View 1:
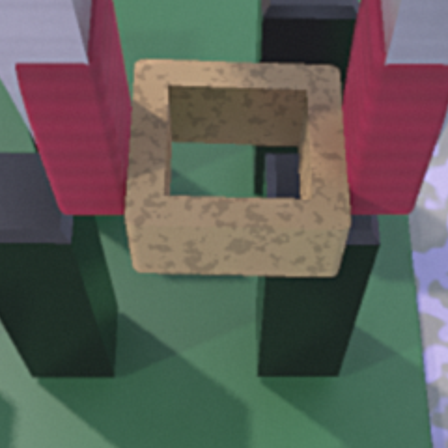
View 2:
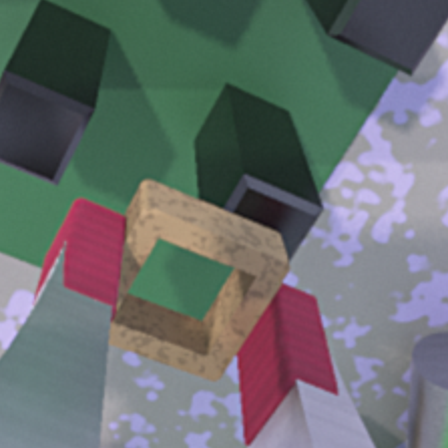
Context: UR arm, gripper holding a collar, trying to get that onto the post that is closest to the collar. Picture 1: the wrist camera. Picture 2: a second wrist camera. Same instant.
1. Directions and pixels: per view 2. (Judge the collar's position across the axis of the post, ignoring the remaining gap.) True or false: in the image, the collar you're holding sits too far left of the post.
True
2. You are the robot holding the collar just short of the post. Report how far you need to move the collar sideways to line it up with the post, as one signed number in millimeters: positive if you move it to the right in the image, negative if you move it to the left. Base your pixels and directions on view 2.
+14 mm
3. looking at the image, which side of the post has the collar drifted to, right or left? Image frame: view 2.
left
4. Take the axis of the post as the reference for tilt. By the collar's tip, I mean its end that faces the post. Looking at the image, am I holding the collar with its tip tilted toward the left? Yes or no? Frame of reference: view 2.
Yes
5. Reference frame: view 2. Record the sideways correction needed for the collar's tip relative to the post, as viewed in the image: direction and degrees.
Right, 2°
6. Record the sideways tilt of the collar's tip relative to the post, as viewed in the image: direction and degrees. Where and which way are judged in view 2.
Left, 2°
